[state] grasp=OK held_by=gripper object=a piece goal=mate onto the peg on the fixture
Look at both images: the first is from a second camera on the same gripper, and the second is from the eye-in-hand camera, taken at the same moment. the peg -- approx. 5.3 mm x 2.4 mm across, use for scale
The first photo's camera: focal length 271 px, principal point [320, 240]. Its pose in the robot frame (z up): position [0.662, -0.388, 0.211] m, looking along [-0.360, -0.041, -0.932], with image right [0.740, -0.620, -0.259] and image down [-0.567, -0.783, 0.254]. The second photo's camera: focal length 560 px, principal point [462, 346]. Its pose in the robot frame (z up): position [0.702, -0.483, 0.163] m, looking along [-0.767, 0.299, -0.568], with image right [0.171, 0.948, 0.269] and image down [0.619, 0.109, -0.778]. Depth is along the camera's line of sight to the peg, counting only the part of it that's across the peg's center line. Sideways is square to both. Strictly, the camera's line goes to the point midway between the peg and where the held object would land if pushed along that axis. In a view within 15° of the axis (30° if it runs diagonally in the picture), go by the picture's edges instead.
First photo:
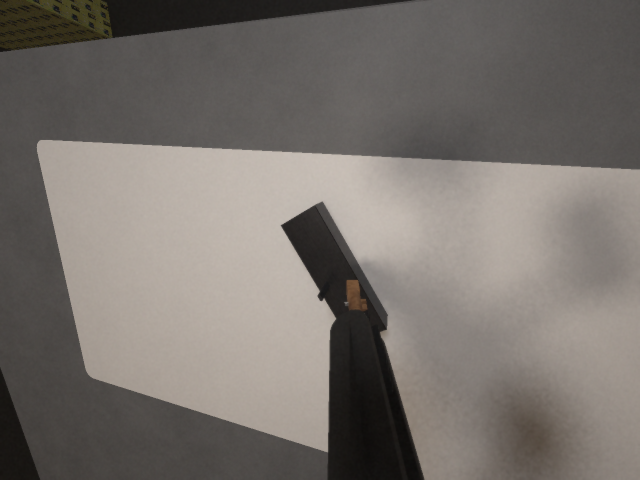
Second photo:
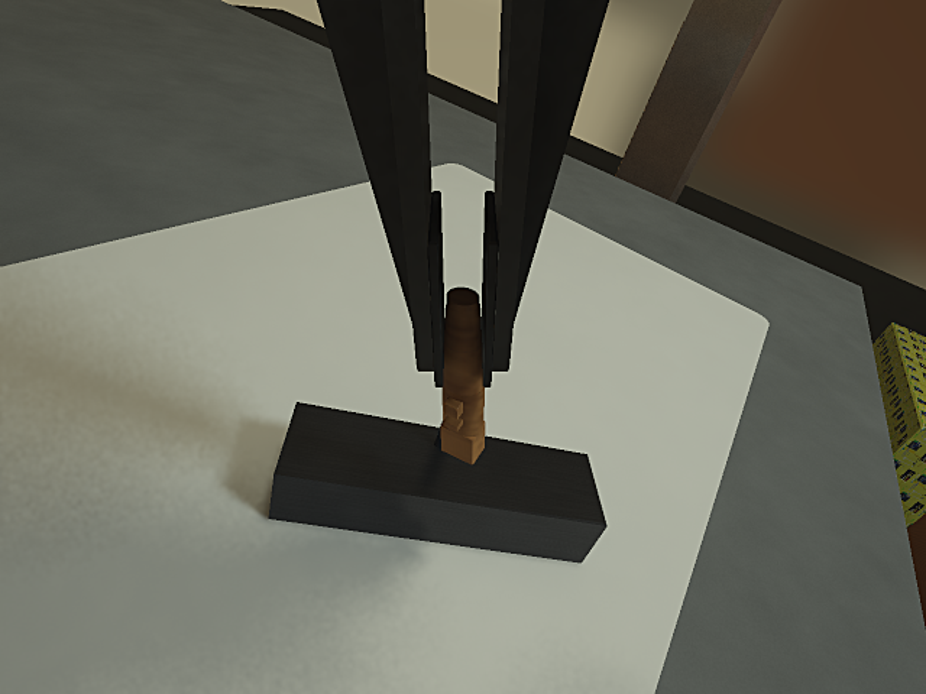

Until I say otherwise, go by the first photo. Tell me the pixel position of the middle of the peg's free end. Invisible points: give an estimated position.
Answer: [320, 297]
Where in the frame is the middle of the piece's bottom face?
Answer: [352, 286]
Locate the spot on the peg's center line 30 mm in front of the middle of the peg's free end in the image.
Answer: [306, 320]
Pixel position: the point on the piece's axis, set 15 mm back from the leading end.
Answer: [354, 300]
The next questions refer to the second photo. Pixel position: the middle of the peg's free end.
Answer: [458, 397]
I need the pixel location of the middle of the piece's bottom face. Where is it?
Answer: [463, 448]
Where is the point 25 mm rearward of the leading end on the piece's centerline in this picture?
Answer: [463, 389]
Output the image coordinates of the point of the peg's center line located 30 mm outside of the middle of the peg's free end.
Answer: [485, 323]
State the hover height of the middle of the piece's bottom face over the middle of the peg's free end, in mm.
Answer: 4
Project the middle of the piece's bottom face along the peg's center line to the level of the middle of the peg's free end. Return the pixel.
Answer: [459, 457]
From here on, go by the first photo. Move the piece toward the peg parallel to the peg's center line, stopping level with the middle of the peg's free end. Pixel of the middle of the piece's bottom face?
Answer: [353, 283]
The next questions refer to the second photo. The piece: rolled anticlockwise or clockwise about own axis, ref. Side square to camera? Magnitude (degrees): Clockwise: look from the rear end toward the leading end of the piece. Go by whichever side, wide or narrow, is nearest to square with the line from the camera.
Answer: 30.1° clockwise
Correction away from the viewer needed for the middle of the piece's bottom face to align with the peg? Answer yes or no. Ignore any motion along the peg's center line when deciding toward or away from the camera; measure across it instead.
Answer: Yes
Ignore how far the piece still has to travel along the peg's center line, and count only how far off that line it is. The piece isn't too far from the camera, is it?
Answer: No, it isn't.
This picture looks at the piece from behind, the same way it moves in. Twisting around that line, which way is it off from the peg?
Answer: Clockwise.
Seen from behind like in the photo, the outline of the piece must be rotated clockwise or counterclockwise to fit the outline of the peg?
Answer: counterclockwise
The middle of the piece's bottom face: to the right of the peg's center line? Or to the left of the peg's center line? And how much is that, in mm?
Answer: 7 mm right
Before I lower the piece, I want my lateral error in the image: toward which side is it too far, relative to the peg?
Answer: The right.
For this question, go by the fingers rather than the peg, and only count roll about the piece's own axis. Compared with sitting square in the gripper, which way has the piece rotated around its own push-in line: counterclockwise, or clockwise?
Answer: It has rotated clockwise, by 30.1 degrees.
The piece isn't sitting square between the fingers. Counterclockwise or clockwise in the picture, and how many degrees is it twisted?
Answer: Clockwise, 30.1°
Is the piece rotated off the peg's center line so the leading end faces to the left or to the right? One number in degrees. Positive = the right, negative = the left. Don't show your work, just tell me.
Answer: 13.3
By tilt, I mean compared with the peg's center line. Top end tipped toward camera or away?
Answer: toward
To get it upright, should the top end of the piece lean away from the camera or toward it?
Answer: away
